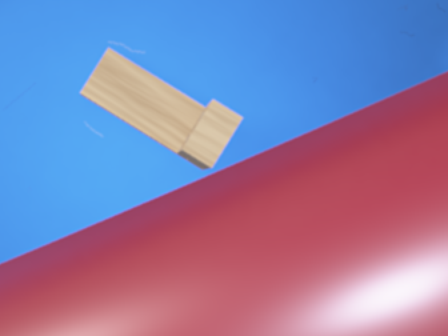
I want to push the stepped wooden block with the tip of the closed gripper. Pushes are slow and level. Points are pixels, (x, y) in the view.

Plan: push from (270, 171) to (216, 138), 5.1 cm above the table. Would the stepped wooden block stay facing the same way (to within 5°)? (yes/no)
yes
